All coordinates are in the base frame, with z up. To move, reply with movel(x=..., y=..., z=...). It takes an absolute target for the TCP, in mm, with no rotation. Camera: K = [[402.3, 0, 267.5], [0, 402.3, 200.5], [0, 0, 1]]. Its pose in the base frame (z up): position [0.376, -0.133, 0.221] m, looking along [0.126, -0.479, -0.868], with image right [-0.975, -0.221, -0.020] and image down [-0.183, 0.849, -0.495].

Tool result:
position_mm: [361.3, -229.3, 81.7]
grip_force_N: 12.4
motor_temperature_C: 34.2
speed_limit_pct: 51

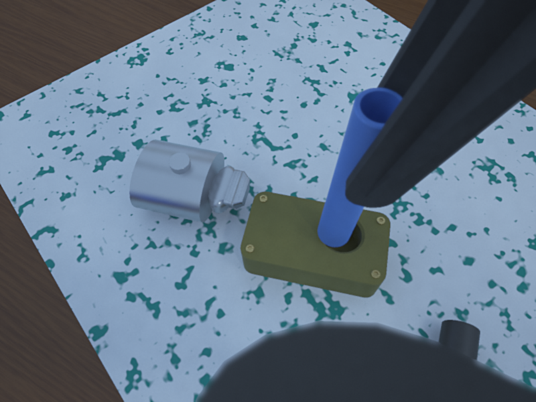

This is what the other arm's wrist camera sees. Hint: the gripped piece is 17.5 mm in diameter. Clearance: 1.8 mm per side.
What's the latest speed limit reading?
51%
